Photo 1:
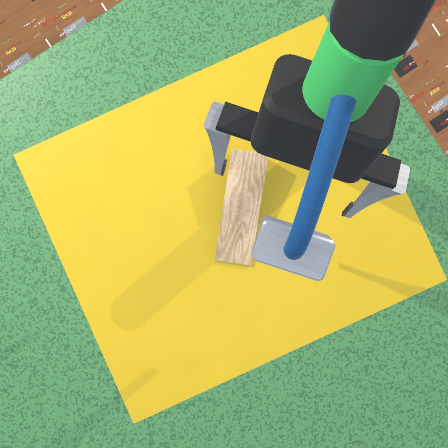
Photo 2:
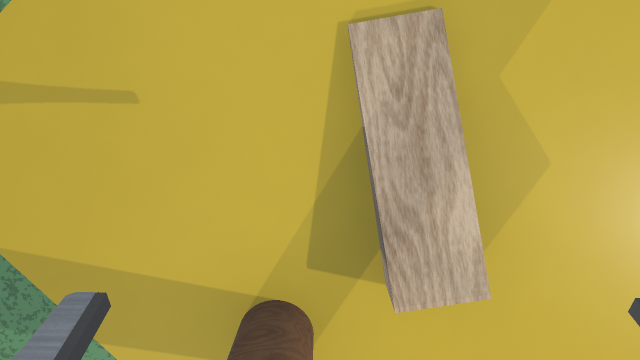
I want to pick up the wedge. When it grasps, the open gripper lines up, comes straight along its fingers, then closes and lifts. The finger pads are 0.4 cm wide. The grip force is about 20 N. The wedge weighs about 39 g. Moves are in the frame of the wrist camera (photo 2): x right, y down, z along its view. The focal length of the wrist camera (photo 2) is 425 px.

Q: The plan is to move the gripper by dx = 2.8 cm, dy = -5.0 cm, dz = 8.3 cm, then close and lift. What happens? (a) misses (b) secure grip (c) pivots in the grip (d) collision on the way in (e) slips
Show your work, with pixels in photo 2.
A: Open fingertips: (282, 117) and (549, 119)
Their height above the table: 1.0 cm
Way in: clear.
The fingers overlap it by 0.3 cm from their tips.
Width at the pads: 3.8 cm
Once gripped, the pads press on it about 10° from head-on.
Weight: about 39 g
Center of mass: (420, 194)
The pads can hold that.
Answer: b

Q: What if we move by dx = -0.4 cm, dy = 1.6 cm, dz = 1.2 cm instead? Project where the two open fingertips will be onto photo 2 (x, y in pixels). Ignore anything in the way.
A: (119, 350) and (575, 355)
